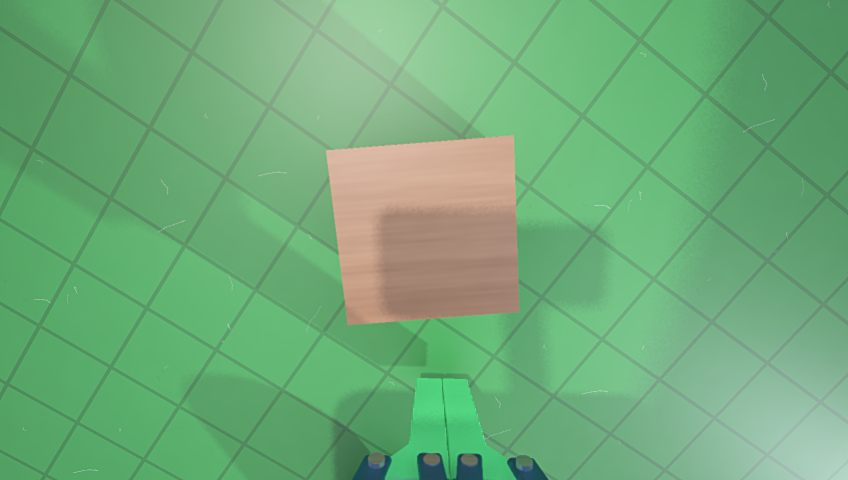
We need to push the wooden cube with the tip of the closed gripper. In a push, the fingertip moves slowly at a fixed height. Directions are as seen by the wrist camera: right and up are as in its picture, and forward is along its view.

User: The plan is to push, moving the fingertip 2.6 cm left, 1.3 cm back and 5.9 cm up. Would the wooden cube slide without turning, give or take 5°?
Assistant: No.
